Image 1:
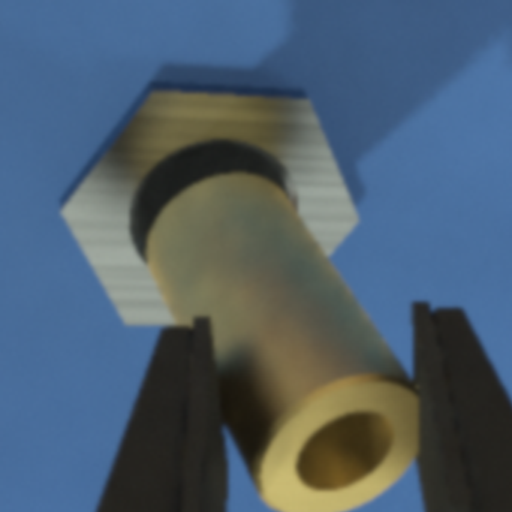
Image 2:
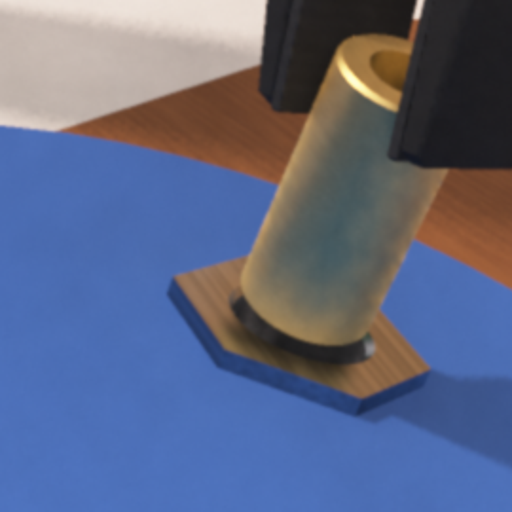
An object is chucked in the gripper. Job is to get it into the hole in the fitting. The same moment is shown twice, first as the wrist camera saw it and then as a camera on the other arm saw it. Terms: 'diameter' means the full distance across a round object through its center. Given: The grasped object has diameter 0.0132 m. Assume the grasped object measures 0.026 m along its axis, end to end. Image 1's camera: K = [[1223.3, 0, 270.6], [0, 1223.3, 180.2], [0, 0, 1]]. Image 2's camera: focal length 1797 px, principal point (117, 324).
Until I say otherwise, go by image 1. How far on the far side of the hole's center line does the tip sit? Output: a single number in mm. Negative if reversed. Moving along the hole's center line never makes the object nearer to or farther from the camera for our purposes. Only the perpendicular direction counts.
0.7
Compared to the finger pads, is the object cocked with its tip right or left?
Left
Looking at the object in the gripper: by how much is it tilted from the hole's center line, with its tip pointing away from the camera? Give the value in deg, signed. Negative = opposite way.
-8
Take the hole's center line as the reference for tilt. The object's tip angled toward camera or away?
toward
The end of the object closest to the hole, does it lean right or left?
It leans left.
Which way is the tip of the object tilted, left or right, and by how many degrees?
Left, 8 degrees
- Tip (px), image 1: (221, 239)
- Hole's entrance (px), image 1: (214, 216)
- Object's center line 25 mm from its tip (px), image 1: (341, 445)
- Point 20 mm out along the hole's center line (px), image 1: (260, 352)
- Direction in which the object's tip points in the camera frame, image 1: [-0.36, -0.53, 0.77]
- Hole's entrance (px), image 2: (302, 322)
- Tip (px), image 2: (306, 298)
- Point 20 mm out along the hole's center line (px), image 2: (377, 136)
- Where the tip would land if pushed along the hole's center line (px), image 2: (296, 323)
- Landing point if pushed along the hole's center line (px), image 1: (216, 223)
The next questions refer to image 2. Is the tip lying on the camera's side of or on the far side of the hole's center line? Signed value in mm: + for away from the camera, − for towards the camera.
-0.6
